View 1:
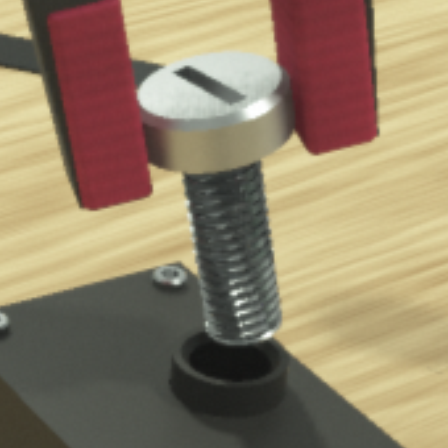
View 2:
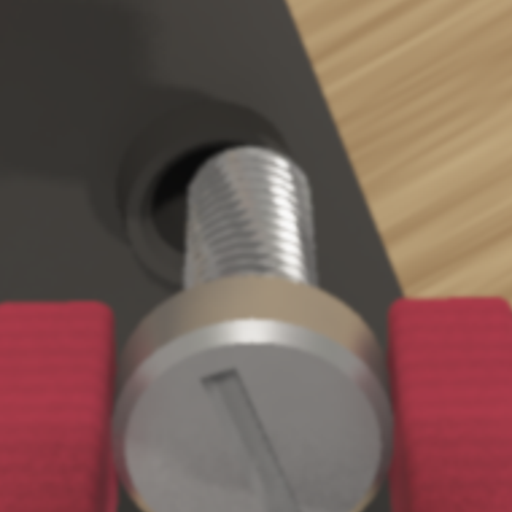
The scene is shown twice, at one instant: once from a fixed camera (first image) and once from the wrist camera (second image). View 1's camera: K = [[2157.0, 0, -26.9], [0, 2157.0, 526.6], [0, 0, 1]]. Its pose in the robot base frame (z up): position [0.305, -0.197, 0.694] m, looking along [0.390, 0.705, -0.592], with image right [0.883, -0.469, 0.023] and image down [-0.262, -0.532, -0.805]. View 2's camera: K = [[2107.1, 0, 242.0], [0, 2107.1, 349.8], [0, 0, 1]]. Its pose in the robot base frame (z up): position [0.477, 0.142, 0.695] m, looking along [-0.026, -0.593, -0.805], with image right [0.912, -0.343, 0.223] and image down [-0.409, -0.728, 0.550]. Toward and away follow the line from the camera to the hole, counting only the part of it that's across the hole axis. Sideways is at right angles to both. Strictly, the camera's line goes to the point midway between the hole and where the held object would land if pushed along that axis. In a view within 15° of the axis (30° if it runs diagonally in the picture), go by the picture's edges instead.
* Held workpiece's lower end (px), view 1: x=244, y=326
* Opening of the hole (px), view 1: x=230, y=354
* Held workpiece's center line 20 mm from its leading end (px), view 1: x=228, y=212
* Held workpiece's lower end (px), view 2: x=249, y=199
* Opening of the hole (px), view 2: x=216, y=209
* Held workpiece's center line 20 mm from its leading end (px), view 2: x=251, y=309
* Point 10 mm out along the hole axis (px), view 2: x=239, y=262
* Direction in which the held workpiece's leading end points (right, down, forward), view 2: [0.00, -0.55, 0.84]
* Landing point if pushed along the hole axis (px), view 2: x=241, y=182
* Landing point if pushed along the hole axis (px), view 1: x=242, y=344
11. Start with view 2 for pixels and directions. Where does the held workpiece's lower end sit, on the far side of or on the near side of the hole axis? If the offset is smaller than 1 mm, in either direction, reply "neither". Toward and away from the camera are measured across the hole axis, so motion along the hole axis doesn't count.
Near side
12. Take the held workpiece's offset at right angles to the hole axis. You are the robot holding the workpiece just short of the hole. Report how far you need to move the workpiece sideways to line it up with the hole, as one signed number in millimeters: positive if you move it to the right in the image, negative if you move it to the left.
-3 mm
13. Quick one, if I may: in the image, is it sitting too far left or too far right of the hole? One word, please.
right
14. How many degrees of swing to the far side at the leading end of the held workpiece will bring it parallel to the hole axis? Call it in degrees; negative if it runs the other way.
-6
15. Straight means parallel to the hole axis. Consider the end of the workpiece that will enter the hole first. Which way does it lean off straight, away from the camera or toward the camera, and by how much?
Away from the camera, 6°
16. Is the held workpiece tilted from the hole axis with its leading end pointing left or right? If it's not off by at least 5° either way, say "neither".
Right
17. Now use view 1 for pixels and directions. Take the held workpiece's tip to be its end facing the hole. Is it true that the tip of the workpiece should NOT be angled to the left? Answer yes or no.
no
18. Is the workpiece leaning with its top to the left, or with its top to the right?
Top to the left
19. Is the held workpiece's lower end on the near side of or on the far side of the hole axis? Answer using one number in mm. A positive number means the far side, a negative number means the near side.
3
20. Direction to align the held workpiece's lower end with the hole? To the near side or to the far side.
Near side
